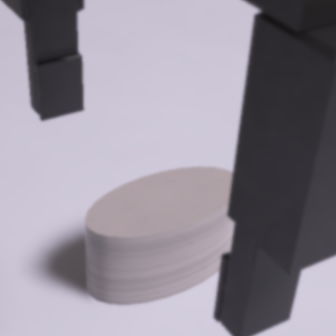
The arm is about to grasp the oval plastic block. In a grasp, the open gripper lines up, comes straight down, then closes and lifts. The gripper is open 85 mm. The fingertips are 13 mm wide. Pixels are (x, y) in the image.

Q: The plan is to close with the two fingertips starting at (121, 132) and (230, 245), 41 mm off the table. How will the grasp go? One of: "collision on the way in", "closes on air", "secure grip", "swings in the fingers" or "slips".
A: closes on air
